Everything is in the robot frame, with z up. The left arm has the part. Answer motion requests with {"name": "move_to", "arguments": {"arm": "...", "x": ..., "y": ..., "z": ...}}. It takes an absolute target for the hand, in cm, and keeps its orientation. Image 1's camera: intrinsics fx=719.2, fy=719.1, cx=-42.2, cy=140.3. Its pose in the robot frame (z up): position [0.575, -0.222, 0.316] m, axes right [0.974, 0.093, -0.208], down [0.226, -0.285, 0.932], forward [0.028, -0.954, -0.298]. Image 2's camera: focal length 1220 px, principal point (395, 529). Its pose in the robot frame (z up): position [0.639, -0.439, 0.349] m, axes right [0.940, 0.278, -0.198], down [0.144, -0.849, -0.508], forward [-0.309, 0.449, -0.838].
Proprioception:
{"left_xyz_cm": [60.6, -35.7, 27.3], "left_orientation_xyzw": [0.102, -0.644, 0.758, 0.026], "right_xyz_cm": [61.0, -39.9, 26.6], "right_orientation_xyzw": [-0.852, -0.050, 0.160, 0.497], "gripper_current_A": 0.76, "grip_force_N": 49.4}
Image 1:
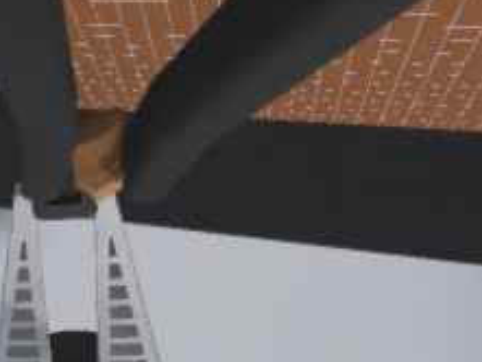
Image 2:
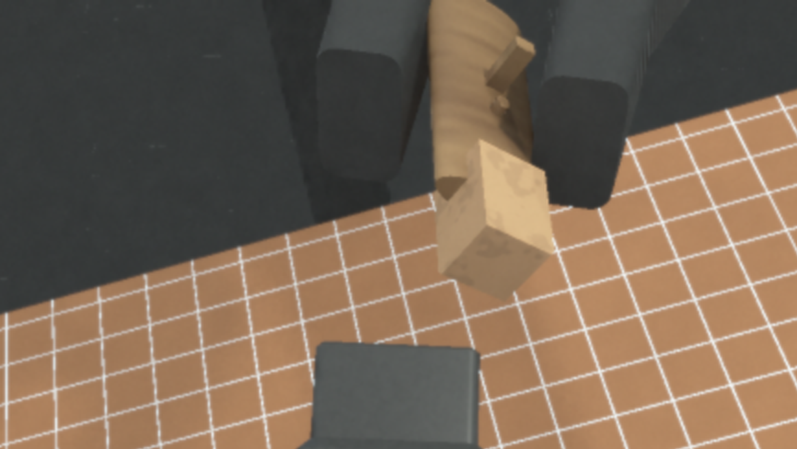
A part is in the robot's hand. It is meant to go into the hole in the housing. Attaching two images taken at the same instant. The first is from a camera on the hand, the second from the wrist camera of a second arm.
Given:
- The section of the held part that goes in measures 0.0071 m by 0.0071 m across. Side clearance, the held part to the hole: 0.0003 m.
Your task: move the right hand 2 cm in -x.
{"name": "move_to", "arguments": {"arm": "right", "x": 59.0, "y": -39.9, "z": 26.6}}
